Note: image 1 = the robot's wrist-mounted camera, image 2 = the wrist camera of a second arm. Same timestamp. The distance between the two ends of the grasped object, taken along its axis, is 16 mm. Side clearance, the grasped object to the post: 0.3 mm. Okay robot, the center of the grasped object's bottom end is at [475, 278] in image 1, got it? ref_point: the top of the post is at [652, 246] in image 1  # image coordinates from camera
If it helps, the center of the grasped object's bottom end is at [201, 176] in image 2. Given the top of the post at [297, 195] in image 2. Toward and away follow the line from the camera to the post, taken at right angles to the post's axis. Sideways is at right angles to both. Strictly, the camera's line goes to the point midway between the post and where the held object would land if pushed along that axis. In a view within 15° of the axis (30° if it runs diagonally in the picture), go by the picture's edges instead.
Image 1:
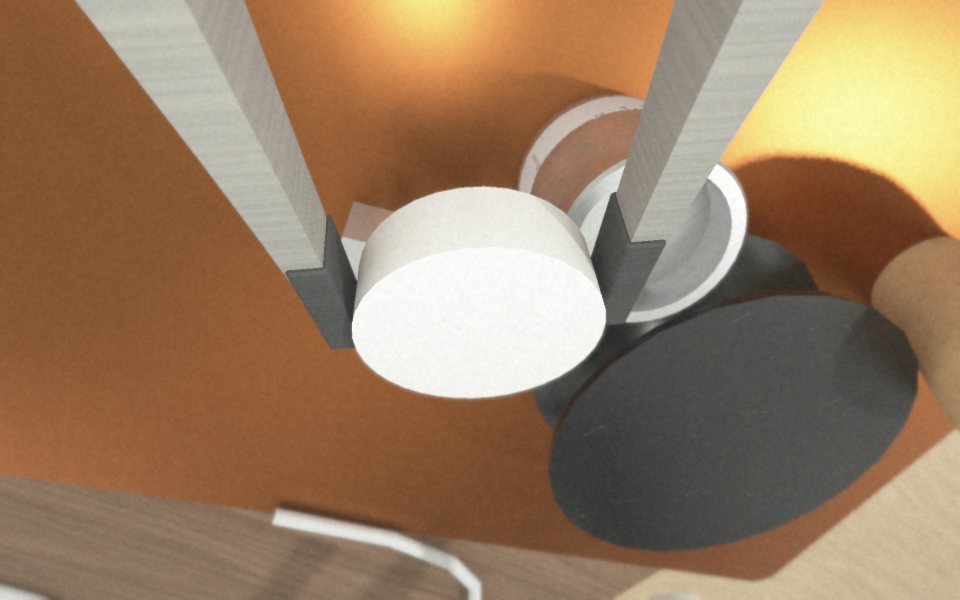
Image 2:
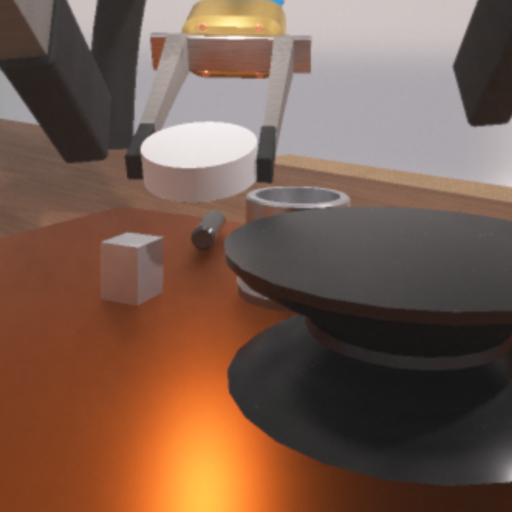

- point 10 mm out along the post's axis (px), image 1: [669, 266]
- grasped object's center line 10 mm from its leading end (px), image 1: [478, 312]
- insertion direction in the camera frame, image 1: [-0.09, -0.55, 0.83]
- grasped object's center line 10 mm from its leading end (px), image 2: [200, 155]
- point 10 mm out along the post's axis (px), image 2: [298, 173]
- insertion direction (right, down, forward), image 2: [-0.02, 1.00, 0.04]
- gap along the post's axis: 7.6 mm
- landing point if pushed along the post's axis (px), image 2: [201, 192]
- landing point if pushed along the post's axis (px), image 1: [472, 261]

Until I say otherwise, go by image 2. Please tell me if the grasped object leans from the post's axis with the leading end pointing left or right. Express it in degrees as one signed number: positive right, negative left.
3

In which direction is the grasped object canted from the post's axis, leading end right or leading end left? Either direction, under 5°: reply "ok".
ok

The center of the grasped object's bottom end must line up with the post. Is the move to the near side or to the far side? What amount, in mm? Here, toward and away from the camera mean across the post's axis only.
3.6 mm to the near side

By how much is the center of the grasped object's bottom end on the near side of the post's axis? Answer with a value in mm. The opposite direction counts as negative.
-3.6

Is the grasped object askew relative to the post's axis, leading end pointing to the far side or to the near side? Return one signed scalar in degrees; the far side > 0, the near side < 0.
17
